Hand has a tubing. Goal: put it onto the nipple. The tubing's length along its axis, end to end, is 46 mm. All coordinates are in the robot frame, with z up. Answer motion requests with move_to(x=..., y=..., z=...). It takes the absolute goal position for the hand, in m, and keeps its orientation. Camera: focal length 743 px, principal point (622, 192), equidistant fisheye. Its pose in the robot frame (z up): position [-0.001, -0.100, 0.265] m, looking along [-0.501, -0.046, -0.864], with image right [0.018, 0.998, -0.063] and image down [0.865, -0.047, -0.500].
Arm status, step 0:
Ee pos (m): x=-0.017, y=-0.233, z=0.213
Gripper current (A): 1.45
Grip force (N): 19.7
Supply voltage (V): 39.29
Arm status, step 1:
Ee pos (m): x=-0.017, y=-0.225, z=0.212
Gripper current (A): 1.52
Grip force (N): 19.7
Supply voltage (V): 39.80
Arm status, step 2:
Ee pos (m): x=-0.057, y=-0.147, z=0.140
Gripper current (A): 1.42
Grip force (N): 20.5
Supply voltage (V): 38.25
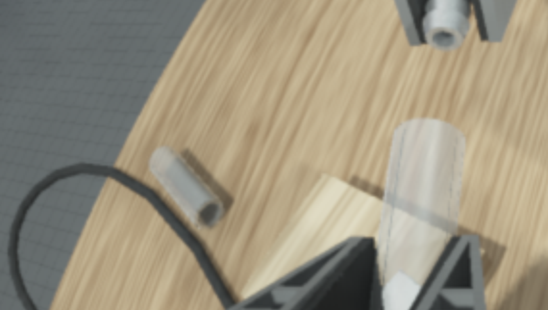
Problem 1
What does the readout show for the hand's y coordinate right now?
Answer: -0.147 m

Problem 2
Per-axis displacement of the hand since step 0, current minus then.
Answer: x=-0.040, y=0.086, z=-0.073
